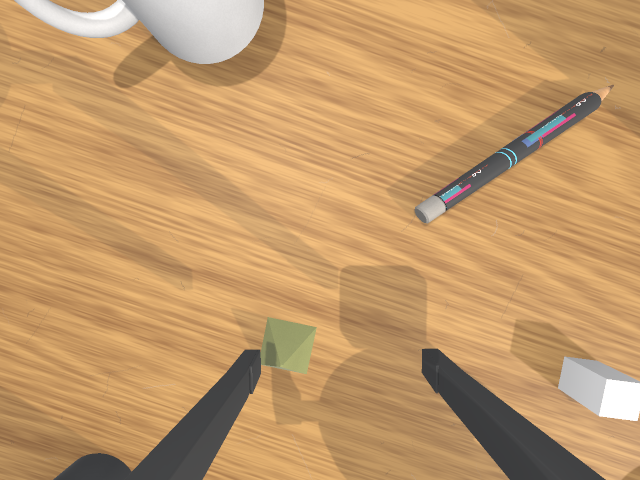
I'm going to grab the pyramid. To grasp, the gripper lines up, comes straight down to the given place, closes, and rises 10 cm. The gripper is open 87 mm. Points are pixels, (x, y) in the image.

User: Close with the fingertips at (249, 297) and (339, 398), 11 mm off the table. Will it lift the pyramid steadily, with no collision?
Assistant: No
